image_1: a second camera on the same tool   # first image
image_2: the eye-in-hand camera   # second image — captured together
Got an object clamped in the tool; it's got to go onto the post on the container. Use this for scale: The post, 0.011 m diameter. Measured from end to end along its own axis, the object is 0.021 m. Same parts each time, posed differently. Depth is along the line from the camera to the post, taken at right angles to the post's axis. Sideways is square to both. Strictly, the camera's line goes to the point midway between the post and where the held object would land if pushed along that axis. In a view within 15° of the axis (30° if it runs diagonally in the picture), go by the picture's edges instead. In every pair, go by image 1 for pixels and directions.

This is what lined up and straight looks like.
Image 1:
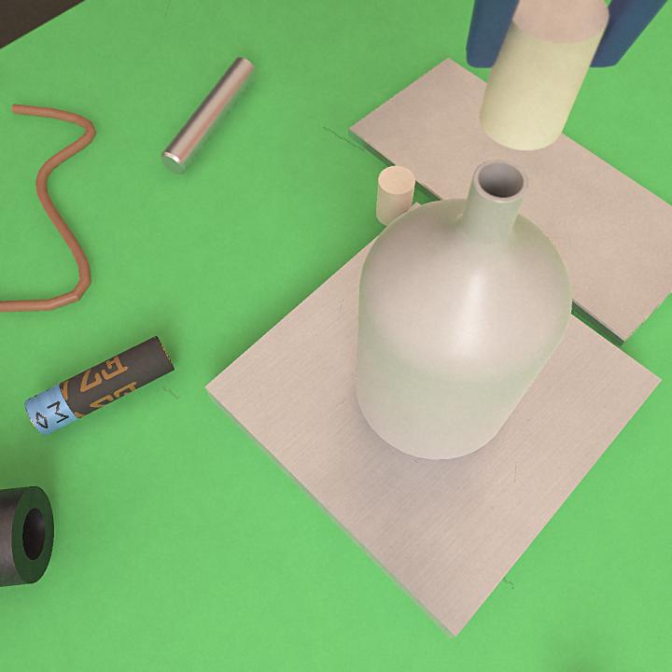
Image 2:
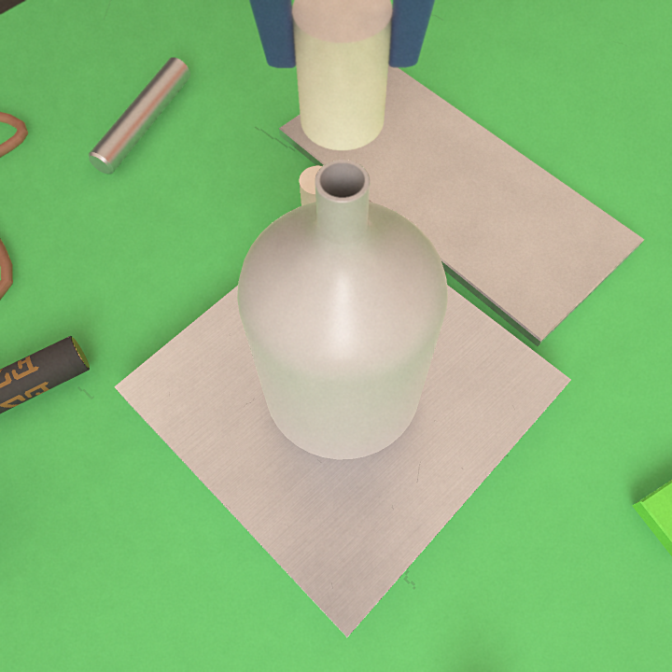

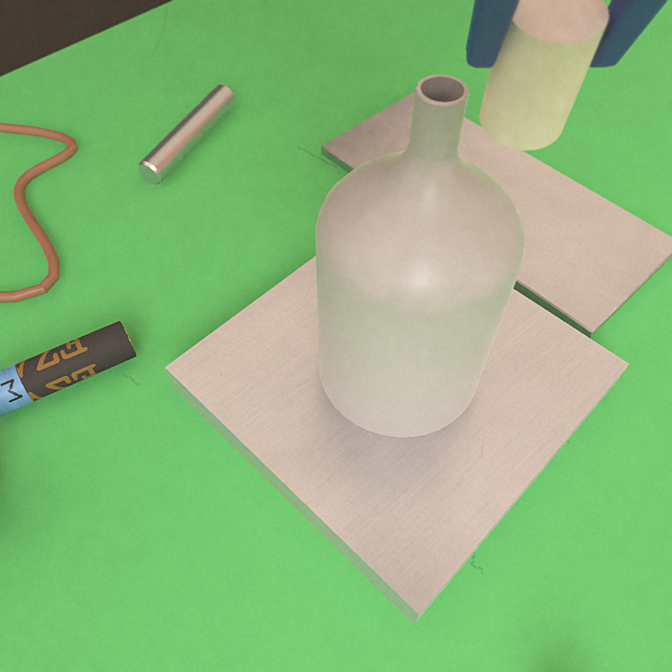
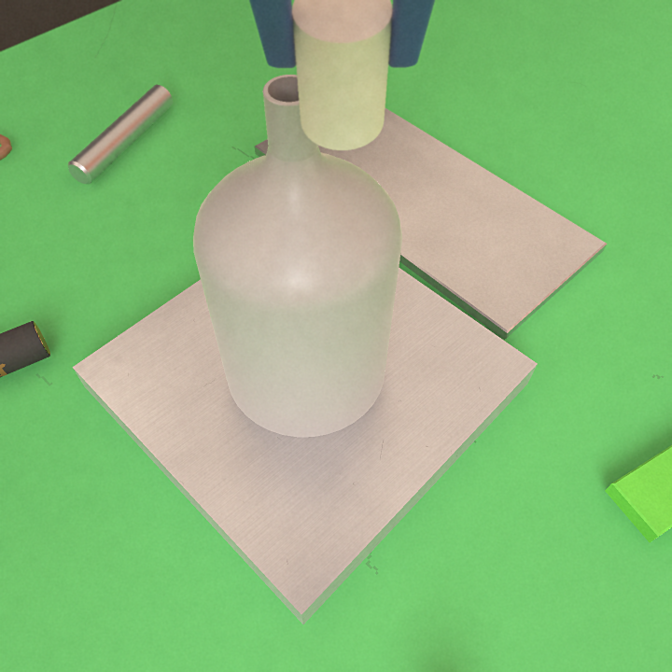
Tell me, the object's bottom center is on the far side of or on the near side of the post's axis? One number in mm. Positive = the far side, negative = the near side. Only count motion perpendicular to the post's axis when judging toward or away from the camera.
-17.8
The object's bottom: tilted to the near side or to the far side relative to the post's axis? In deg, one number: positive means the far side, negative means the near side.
8.6
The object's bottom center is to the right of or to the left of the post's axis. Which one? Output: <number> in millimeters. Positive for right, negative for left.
15.7
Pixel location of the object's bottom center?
(520, 120)
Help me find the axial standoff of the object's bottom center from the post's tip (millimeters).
7.6 mm

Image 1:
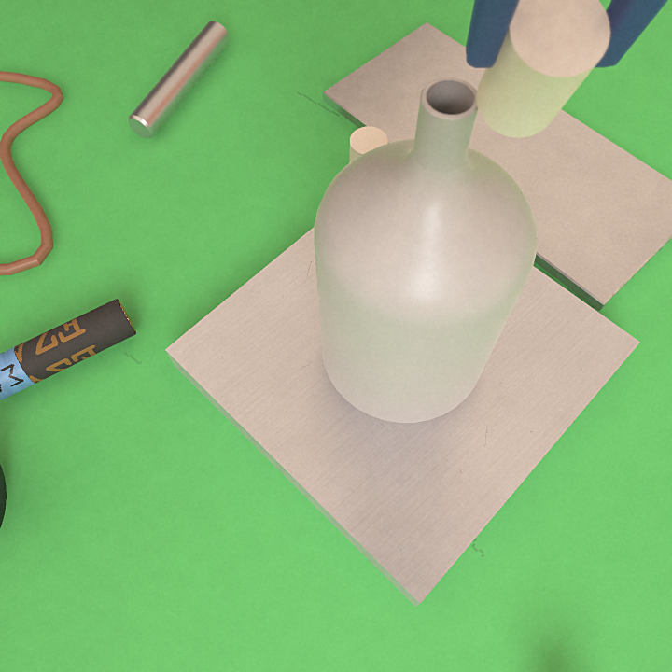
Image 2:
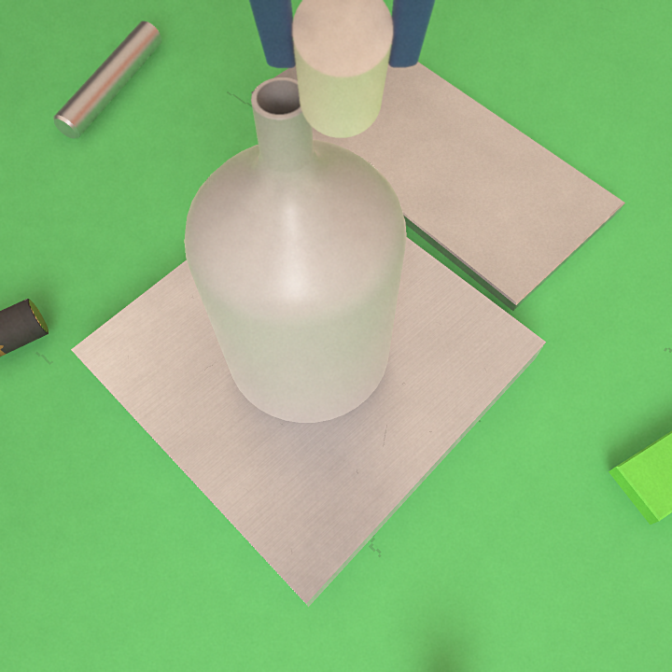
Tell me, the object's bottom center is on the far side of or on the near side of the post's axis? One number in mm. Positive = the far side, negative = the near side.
-0.4
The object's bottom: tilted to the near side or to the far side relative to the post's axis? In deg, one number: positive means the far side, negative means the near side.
20.4
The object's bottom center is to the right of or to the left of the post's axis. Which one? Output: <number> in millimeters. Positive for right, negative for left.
11.7
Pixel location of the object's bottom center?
(516, 99)
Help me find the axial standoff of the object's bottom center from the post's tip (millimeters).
2.7 mm

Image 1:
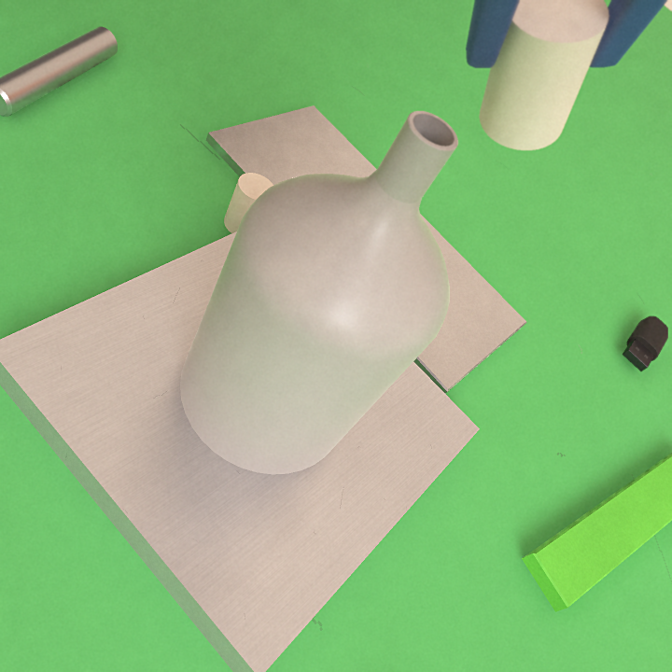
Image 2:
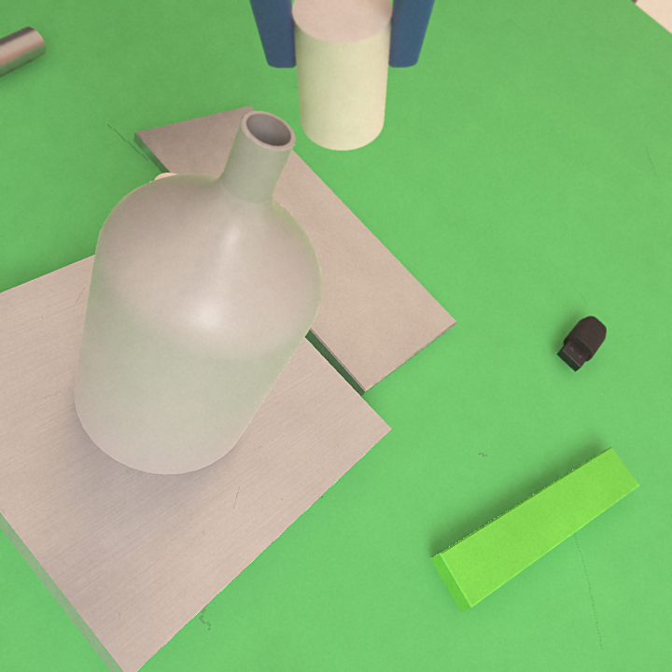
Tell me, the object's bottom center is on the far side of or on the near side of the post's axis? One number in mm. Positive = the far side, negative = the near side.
-1.1
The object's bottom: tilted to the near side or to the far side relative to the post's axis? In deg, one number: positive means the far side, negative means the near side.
19.7
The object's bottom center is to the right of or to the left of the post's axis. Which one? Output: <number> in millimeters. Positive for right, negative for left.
12.1
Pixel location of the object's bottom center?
(520, 120)
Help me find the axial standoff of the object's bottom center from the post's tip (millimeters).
11.4 mm
